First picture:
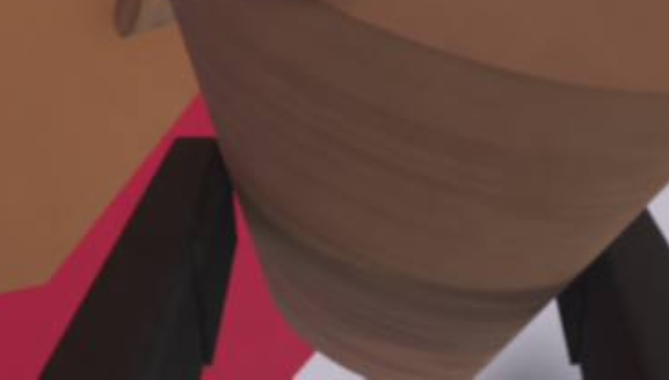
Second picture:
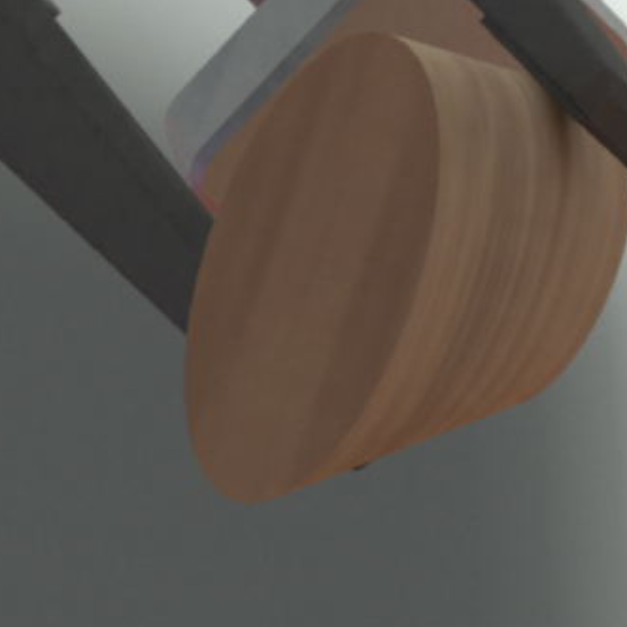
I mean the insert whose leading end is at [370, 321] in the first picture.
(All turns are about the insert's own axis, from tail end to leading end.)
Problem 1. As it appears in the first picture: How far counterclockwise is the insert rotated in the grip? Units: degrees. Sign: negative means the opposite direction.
-25
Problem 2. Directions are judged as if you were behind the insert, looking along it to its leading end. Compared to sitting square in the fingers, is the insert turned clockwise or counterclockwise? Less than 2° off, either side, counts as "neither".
clockwise
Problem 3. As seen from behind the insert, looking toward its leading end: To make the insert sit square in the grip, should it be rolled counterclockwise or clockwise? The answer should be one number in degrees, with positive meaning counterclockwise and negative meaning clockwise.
+25
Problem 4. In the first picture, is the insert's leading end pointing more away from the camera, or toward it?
away
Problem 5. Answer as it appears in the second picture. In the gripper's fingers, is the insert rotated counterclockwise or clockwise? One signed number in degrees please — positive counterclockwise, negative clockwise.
+25
